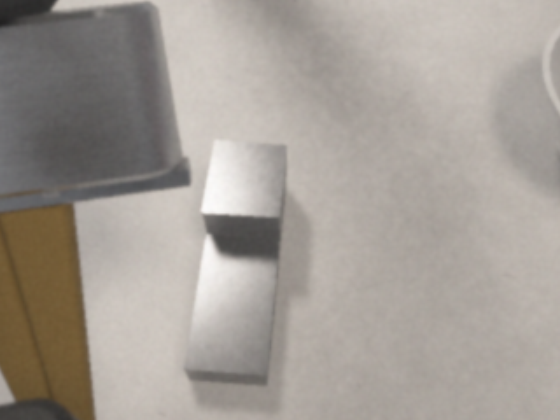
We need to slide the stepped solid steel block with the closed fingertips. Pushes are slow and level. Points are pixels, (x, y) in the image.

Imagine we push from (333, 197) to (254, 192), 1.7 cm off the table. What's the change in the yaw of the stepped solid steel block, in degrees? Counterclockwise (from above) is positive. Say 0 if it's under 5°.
21

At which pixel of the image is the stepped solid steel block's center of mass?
(243, 242)

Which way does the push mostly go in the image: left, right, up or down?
left
